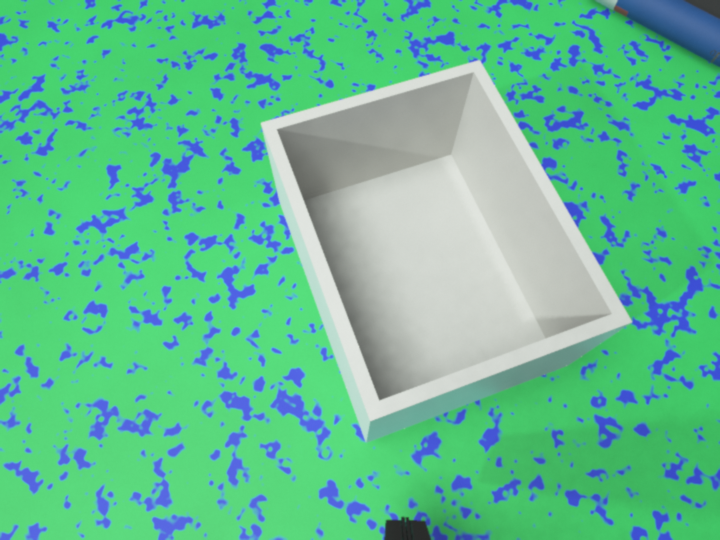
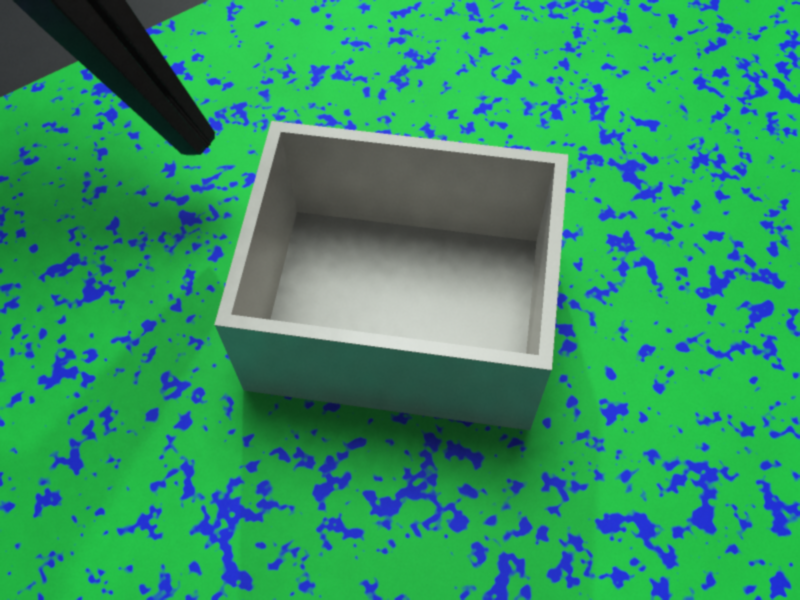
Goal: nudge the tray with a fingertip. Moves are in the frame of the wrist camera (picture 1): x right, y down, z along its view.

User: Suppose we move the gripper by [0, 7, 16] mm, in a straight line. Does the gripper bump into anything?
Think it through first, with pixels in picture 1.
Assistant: Path of the gripper's tip: [404, 534] to [399, 532]
Height above the table: 31 mm to 14 mm
Nothing is in the way.
Answer: No

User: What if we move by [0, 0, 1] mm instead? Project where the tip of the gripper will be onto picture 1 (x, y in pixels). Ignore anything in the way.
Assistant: [403, 532]

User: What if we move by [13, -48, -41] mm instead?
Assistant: [485, 389]

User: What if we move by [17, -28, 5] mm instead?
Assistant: [462, 426]

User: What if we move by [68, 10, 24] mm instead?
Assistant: [617, 531]
